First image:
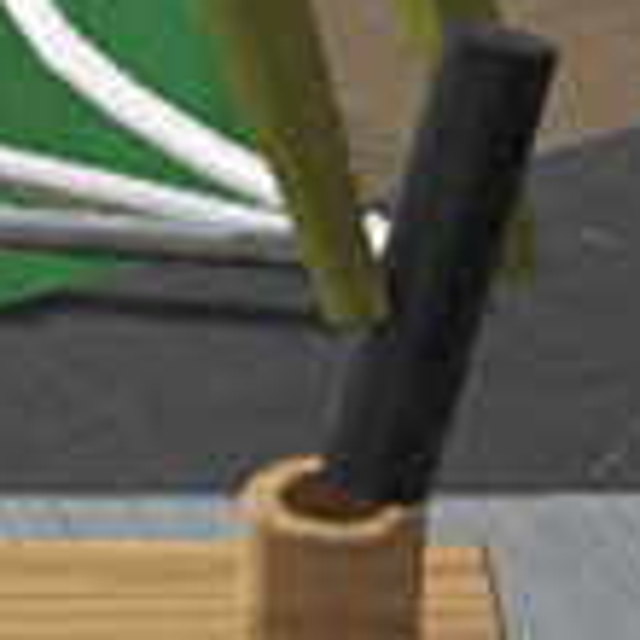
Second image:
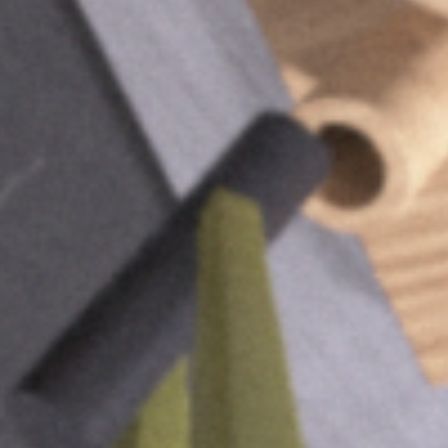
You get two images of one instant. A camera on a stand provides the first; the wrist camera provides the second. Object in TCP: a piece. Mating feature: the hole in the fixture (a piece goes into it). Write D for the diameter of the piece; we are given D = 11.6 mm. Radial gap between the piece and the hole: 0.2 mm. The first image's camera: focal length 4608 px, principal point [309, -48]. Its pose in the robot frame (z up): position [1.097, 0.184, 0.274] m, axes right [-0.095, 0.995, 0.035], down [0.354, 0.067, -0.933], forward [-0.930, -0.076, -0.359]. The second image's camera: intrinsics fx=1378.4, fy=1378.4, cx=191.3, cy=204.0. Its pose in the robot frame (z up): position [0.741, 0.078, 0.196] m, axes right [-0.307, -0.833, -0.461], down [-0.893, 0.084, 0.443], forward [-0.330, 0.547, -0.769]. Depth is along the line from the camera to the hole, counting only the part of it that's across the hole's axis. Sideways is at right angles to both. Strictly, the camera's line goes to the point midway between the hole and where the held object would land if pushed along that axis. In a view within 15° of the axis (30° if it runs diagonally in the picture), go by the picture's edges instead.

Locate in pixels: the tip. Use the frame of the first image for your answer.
[373, 486]
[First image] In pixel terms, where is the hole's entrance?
[336, 496]
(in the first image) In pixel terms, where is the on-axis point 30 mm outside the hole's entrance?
[348, 225]
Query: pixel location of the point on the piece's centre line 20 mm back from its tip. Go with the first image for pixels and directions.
[428, 298]
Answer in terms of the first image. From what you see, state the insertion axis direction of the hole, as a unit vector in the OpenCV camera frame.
[-0.04, 0.93, 0.36]
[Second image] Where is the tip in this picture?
[289, 148]
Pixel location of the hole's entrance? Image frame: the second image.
[340, 166]
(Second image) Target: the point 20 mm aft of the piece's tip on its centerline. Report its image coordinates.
[197, 257]
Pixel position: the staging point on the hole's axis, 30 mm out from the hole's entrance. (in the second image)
[232, 286]
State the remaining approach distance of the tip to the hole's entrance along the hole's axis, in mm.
4 mm
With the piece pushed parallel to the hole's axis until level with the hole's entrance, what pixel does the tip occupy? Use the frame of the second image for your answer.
[301, 135]
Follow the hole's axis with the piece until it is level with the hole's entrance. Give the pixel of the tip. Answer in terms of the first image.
[371, 521]
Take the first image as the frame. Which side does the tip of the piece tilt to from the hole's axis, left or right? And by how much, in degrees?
13° left
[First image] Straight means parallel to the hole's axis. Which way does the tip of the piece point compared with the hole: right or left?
Left
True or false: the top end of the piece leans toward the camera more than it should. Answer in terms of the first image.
False
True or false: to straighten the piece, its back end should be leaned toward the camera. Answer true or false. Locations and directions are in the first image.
true
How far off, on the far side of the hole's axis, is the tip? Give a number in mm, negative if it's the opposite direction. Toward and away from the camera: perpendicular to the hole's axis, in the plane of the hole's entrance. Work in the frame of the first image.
-5
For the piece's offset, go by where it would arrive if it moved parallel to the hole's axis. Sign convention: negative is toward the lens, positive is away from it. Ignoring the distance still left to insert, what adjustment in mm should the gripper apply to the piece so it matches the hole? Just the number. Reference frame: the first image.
5
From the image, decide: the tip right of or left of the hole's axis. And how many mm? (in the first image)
4 mm right
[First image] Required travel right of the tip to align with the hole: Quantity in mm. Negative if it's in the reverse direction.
-4
